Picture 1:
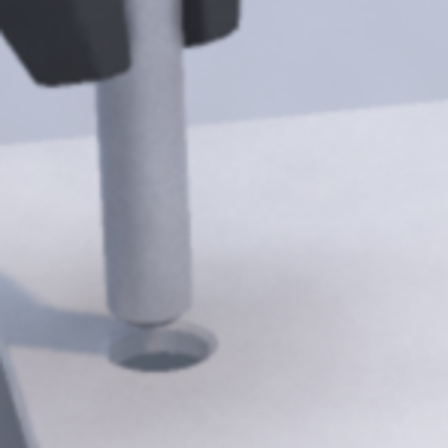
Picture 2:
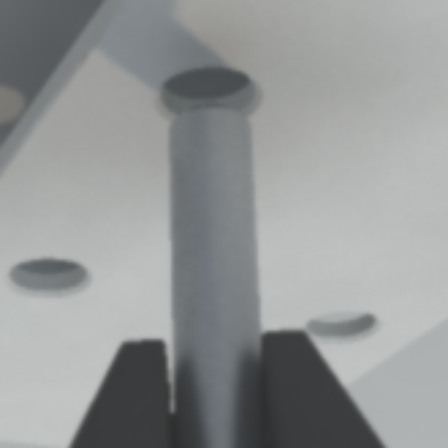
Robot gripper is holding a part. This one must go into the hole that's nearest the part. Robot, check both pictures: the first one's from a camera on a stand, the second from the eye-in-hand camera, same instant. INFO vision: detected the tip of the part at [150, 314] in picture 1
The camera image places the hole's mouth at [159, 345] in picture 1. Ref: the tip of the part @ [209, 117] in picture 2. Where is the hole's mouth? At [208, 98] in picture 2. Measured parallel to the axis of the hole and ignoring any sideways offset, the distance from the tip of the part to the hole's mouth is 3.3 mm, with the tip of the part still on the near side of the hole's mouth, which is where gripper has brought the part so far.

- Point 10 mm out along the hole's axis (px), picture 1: [155, 261]
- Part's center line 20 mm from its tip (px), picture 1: [142, 148]
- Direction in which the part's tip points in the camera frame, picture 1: [0.04, 0.86, 0.51]
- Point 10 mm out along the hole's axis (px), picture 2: [213, 174]
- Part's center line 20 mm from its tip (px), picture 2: [215, 280]
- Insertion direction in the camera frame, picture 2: [-0.07, -0.88, 0.48]
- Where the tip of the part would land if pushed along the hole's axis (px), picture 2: [208, 92]
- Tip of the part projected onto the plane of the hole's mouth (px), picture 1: [151, 341]
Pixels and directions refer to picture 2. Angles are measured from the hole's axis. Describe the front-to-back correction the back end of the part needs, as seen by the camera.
Leaning toward the camera
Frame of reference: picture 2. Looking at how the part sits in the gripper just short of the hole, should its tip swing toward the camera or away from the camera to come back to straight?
Its tip should swing 2° away from the camera.
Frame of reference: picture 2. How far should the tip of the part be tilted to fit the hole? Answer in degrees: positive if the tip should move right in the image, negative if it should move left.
-2°
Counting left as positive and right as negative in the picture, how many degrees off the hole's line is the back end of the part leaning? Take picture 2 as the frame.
2°
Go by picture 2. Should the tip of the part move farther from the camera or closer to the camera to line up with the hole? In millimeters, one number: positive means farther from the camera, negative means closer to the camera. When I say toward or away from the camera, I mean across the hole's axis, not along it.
1.3
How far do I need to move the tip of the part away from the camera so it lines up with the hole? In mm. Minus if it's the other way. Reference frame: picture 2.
1.3
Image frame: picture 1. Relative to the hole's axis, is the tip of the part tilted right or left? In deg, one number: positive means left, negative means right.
0
